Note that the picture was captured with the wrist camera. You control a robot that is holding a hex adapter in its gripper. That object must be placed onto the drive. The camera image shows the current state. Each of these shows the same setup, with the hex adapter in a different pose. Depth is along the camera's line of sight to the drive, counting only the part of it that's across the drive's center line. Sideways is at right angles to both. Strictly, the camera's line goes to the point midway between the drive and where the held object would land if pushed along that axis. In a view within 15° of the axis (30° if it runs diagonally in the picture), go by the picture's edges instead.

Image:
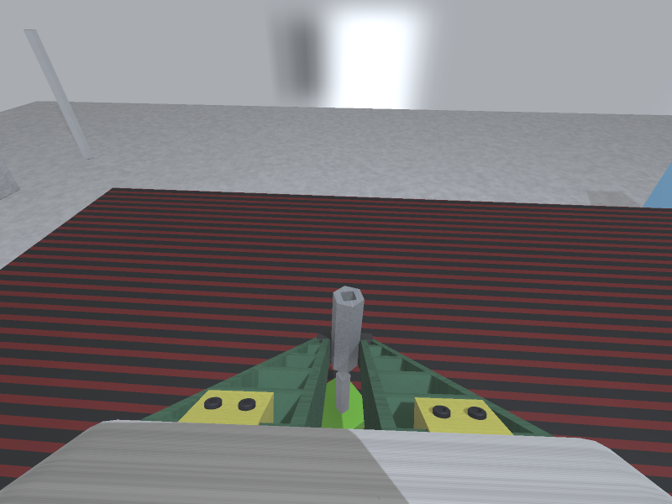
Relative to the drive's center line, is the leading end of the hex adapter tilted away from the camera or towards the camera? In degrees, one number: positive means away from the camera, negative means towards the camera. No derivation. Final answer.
-4
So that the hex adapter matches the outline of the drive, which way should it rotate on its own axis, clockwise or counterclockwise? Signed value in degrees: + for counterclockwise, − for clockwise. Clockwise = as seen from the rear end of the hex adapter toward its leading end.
23

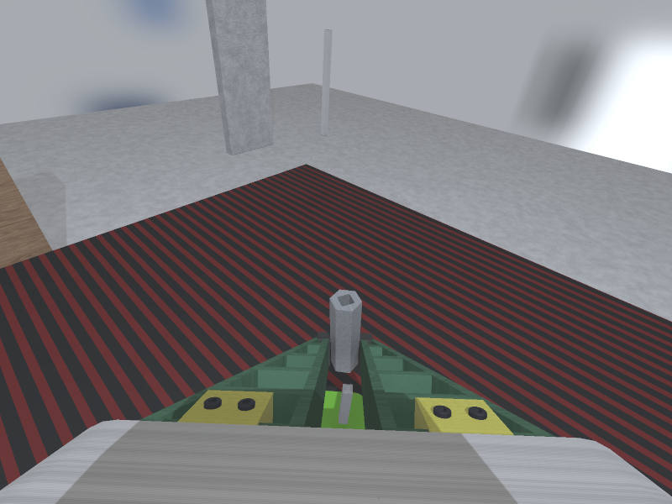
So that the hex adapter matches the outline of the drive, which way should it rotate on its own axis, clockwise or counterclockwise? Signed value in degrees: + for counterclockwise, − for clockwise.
-23

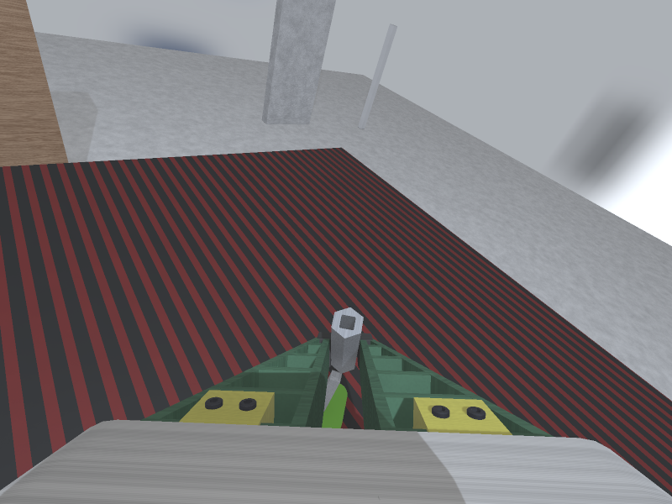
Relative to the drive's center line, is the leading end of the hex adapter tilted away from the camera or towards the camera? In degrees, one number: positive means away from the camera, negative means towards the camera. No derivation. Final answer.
18
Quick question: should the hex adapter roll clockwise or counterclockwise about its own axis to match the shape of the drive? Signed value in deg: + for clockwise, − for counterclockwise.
3

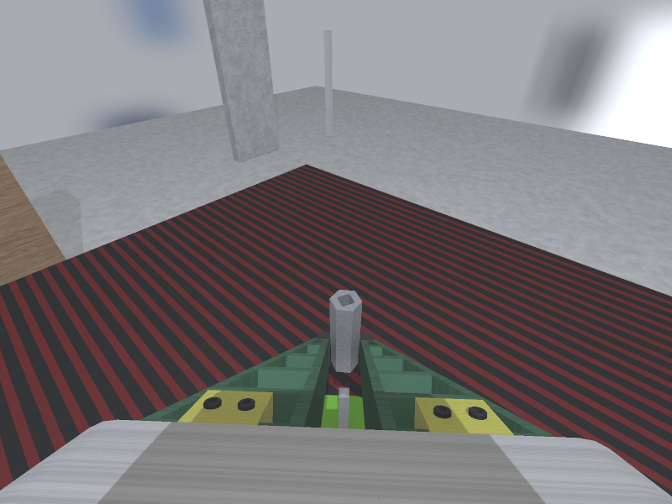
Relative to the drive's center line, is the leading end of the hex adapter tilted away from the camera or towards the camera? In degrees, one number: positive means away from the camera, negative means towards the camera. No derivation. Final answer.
0
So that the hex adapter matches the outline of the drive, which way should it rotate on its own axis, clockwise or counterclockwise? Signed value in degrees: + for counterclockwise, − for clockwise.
-25
